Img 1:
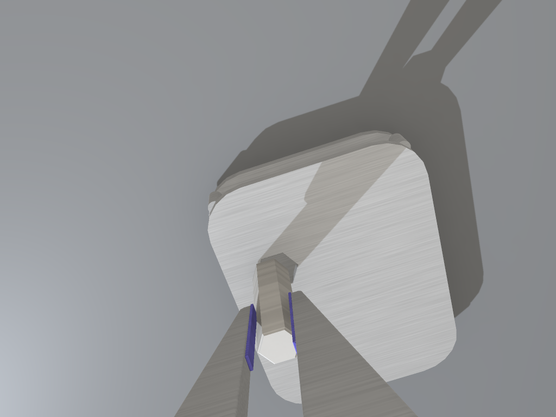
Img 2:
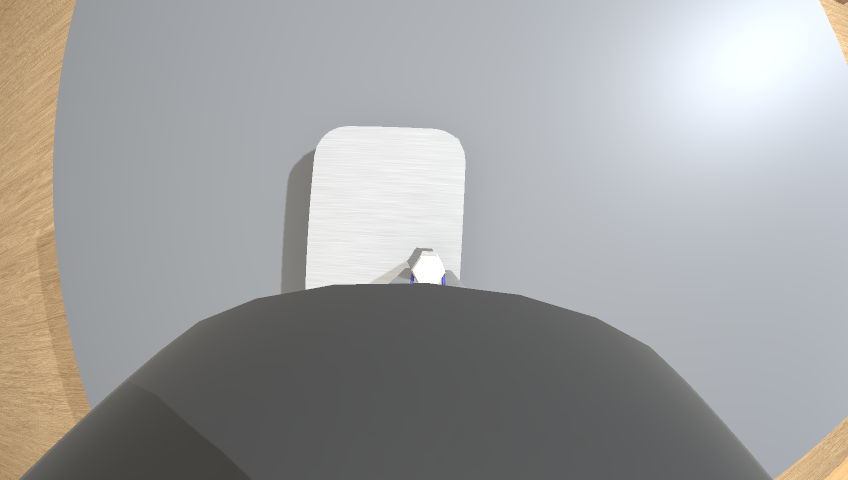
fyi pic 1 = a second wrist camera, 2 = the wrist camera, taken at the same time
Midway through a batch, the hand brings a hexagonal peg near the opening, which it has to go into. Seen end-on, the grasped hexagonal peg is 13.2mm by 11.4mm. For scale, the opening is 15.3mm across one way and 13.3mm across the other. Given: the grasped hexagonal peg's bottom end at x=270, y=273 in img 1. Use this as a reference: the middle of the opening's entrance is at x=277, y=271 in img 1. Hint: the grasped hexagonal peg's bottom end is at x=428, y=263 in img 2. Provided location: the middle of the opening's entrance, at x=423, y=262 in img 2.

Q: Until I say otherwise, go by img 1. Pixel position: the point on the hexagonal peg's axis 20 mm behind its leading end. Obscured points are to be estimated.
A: x=274, y=305
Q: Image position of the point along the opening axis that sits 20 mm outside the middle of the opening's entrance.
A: x=283, y=304
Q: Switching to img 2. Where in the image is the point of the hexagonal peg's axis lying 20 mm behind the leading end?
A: x=428, y=266
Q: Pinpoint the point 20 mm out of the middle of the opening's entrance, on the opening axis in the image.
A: x=422, y=263
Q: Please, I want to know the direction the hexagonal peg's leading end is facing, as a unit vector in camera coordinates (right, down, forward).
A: [0.02, -0.02, 1.00]
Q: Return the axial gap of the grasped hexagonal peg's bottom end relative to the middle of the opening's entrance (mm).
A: 0.4
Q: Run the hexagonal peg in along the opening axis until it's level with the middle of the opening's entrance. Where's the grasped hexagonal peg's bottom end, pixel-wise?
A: x=428, y=263
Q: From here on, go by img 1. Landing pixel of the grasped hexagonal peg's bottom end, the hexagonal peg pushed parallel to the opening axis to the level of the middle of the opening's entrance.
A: x=269, y=273
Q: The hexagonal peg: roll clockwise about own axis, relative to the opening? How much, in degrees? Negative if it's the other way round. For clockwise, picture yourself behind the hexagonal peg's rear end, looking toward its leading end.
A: 0
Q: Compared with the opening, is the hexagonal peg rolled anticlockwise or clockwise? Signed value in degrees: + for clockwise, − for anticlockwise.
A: 0
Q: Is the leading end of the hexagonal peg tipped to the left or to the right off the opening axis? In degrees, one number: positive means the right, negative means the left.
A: 0
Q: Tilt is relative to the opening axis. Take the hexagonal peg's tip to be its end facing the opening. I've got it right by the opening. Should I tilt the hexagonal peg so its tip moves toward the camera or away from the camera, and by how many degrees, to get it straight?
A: Tip toward the camera, 2°
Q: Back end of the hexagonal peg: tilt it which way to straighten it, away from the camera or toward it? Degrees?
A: Away from the camera, 2°
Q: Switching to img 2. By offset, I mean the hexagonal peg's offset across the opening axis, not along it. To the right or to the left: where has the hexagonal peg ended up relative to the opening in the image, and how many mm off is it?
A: To the right, 2.8 mm
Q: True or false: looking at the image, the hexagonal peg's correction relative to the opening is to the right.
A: False
